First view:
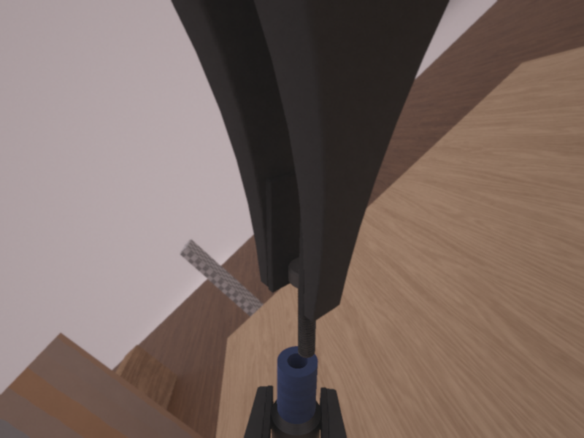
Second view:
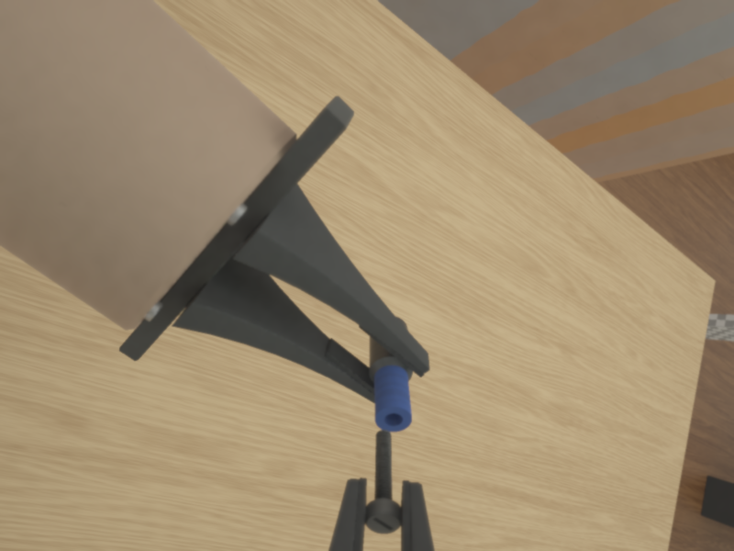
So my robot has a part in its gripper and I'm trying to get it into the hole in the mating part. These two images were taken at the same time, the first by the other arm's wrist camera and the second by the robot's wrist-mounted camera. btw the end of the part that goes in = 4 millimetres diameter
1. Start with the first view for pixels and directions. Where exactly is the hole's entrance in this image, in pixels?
(297, 360)
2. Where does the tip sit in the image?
(306, 351)
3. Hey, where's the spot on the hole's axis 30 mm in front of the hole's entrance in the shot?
(300, 247)
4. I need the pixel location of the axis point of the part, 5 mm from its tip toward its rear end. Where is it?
(306, 334)
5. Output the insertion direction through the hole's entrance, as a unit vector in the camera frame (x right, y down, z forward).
[-0.01, 0.92, 0.39]
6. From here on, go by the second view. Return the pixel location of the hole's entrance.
(393, 419)
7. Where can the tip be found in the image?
(383, 434)
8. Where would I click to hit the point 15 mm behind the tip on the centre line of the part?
(383, 488)
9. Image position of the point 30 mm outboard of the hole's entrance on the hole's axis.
(400, 538)
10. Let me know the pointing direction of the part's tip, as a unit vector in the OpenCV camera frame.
[0.03, -0.48, 0.87]
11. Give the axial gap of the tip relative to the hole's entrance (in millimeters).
4.6
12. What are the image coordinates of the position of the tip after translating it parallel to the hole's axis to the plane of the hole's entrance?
(383, 420)
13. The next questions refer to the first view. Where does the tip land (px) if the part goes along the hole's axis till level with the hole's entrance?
(306, 366)
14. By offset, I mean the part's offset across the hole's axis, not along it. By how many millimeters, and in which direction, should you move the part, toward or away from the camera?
1.8 mm away from the camera
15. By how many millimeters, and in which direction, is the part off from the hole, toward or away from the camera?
1.8 mm toward the camera
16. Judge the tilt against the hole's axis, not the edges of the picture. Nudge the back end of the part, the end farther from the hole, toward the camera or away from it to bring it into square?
Away from it
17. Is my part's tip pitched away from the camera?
Yes.
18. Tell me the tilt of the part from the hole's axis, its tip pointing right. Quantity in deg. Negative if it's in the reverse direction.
1
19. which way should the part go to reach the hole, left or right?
left
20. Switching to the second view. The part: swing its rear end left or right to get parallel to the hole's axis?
right
